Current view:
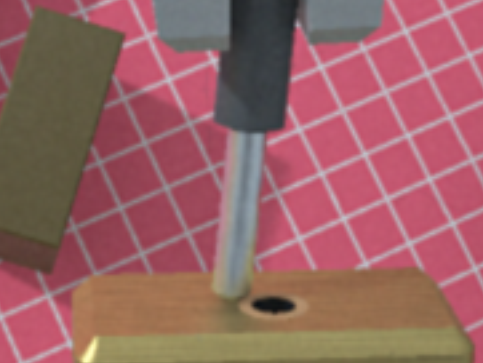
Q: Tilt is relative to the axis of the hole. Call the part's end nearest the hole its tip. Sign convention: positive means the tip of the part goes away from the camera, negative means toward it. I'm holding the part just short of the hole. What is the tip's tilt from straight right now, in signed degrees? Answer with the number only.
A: -4.5
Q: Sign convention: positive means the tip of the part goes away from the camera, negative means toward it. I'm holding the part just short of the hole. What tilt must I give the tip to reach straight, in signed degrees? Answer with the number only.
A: 4.5
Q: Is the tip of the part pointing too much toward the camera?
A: Yes
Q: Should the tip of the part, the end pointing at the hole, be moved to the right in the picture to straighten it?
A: Yes
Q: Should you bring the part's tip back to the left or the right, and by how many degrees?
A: The right, 4.6°
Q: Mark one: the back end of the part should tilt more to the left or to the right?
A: left
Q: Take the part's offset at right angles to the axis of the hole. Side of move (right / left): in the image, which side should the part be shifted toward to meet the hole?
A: Right
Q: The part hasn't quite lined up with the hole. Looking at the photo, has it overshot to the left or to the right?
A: It has overshot to the left.
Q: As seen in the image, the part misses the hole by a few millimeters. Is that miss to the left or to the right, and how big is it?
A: To the left, 4.3 mm
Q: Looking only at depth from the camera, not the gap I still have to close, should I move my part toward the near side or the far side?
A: Toward the near side.
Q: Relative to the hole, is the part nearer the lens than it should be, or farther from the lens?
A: Farther
